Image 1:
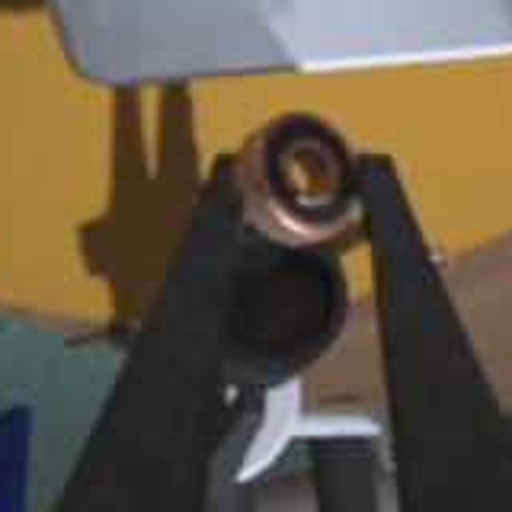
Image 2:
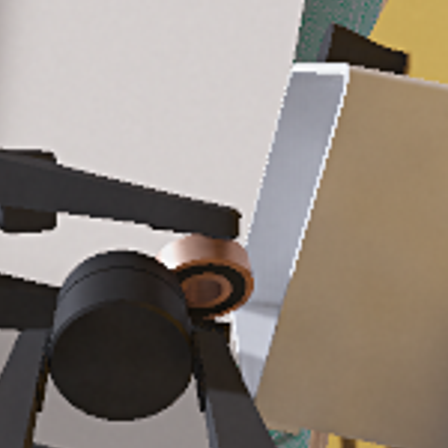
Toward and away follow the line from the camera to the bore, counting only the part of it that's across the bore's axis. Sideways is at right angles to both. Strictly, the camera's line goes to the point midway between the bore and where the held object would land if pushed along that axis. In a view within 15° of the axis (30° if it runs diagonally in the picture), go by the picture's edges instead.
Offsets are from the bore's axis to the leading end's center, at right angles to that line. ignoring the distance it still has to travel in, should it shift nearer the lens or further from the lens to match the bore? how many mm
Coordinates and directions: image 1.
nearer the lens, 21.3 mm
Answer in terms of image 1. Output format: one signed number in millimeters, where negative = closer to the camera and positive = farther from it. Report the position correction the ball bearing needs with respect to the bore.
-21.3
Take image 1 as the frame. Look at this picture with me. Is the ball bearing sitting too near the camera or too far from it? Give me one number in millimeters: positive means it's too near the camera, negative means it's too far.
-21.3 mm
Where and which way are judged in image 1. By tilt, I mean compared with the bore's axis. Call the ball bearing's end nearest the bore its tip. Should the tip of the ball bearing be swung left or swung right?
It should be swung right.
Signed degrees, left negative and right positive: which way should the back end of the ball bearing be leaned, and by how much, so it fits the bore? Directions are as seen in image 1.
-22.7°
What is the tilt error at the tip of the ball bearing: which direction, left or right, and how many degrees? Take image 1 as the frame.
Left, 22.7°
